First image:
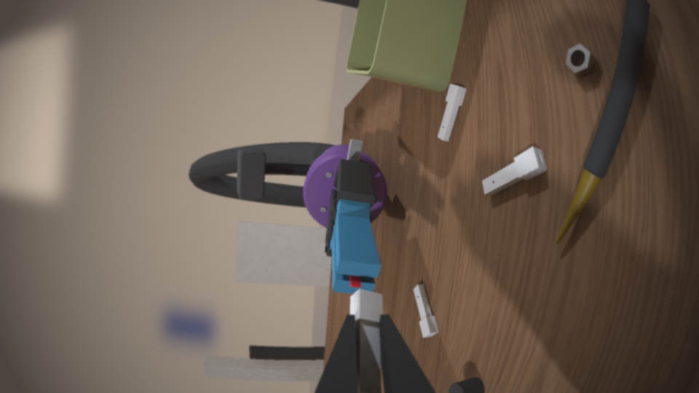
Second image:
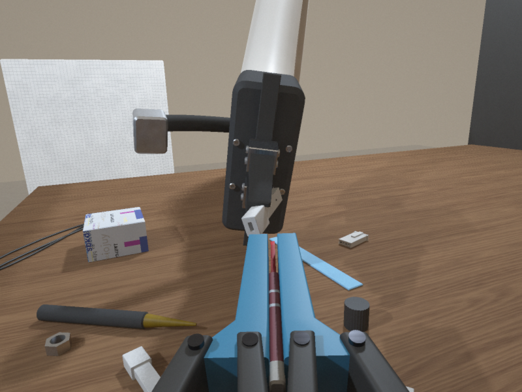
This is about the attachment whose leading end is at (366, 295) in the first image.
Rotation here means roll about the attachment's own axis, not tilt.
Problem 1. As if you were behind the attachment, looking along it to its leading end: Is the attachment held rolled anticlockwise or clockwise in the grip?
Clockwise

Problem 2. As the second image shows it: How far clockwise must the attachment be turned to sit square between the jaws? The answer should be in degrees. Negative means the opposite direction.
+25

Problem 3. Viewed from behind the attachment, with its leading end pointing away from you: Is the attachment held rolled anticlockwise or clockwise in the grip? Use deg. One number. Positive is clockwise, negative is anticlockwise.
+25

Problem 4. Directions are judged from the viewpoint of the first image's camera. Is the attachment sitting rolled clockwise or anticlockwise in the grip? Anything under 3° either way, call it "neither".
Clockwise

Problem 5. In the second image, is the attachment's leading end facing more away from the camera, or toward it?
Toward
